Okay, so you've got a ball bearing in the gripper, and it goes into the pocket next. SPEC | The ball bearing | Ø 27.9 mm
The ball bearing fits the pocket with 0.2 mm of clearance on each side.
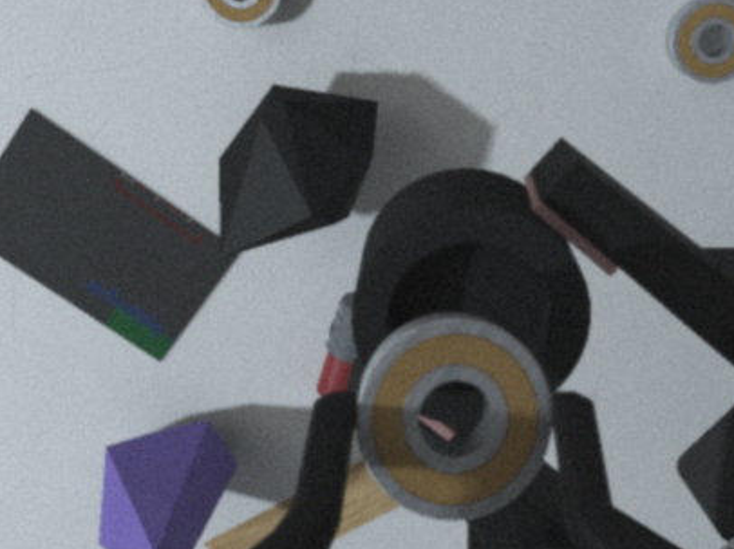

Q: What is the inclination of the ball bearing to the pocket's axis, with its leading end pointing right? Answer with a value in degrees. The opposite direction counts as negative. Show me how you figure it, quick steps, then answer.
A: Leading end at (450, 405)
10 mm back along its center line: (457, 420)
If it were straight, that would be at (452, 446)
The difference has a component of 6.7 px right
At about 7.2 px/mm, that's 6.7 / 7.2 = 0.9 mm
Its back end leans asin(0.9 / 10) = 5° that way, so its leading end points left
Final answer: -5

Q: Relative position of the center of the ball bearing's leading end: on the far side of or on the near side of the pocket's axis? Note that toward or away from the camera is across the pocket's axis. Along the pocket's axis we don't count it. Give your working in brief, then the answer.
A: Leading end at (450, 405), pocket at (472, 320)
Gap along the axis ≈ 16.2 mm
Pushed straight in, it lands at (447, 351)
Its miss has a component of 27.5 px to the far side
Scale that way ≈ 5.25 px/mm
Offset = 27.5 / 5.25 = 5.2 mm
Final answer: Far side

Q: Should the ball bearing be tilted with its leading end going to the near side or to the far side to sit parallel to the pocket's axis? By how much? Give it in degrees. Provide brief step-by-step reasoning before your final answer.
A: Leading end at (450, 405)
10 mm back along its center line: (457, 420)
If it were straight, that would be at (452, 446)
The difference has a component of 21.9 px to the near side
At about 6.21 px/mm, that's 21.9 / 6.21 = 3.5 mm
Its back end leans asin(3.5 / 10) = 20° that way, so its leading end points to the far side
Final answer: Near side, 20 degrees

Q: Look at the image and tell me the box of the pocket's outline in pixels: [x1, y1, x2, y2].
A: [389, 244, 553, 393]

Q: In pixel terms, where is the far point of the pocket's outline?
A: (478, 393)

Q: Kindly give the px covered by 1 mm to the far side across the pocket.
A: 5.3

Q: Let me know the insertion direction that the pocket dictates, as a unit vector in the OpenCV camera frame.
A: [-0.05, -0.27, 0.96]

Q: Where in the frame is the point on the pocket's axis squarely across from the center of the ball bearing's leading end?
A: (478, 371)
